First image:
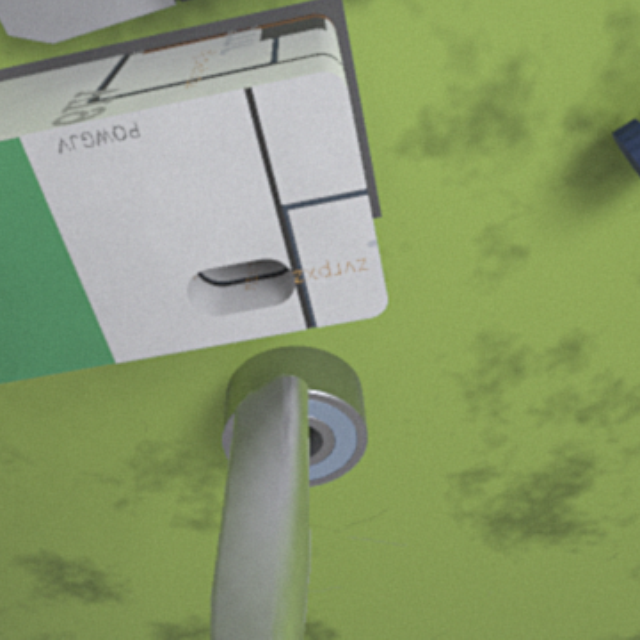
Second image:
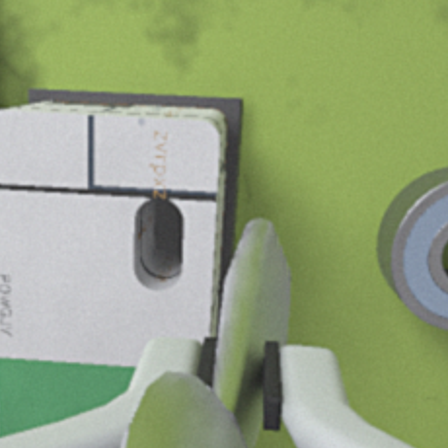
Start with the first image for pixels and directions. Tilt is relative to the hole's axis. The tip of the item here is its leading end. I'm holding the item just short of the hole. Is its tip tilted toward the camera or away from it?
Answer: Away from the camera.
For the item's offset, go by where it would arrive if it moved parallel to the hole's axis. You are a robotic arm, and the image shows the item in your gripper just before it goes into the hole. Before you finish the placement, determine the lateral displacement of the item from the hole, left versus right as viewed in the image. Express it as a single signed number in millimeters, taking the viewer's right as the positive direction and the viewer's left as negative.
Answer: +7 mm
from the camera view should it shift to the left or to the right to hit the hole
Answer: to the left
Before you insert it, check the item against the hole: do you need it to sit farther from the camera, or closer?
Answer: Closer
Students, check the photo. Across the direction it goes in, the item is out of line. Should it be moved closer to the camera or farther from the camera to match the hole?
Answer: Closer
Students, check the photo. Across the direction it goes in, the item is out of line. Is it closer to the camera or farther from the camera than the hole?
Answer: Farther
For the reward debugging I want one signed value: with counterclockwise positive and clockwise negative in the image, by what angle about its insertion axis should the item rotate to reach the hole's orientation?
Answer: -24.1°
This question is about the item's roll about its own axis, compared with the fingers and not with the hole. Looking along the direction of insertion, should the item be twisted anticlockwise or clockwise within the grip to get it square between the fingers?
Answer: clockwise
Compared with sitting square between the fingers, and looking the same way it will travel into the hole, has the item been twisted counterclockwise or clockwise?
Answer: counterclockwise
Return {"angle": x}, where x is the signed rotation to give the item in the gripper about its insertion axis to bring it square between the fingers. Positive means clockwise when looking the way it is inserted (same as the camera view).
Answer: {"angle": 24.1}
